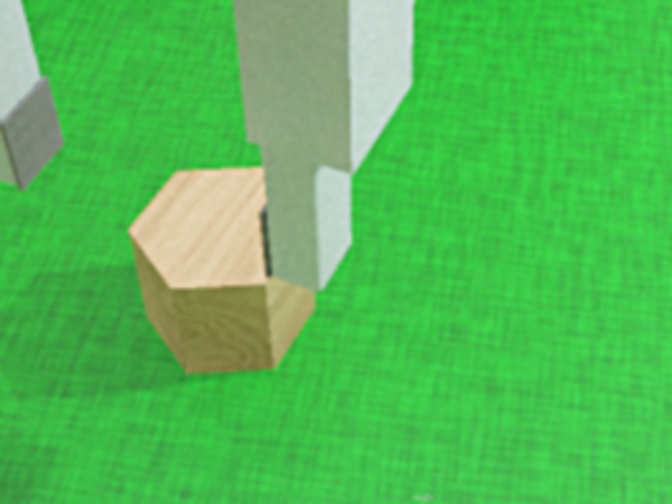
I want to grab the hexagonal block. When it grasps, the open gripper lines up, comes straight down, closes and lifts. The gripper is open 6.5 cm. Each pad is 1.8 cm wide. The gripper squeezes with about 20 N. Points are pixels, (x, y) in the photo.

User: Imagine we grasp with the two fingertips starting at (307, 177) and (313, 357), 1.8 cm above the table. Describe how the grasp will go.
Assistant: It slips out as the fingers close.
